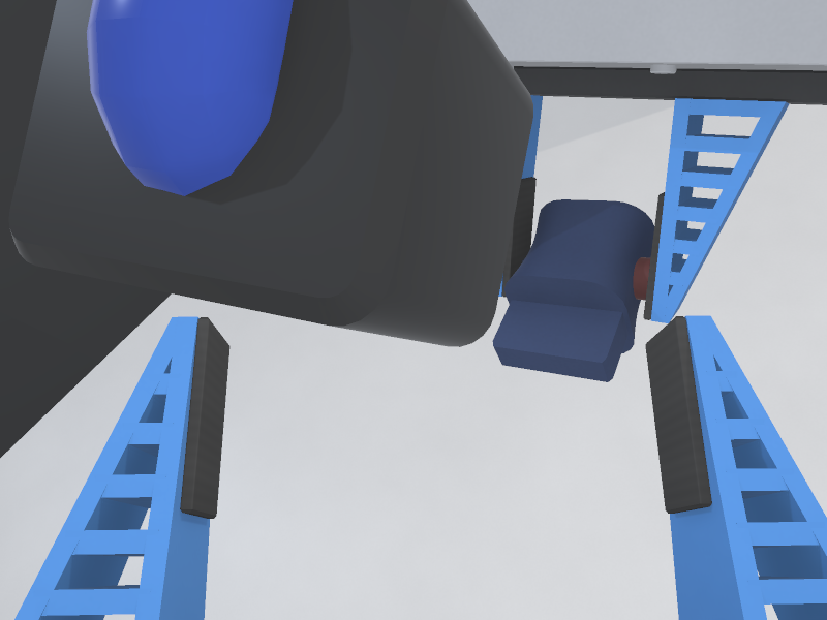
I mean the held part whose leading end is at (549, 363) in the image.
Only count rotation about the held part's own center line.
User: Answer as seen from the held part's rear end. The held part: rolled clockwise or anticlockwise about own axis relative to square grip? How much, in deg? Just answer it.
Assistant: 7 degrees clockwise
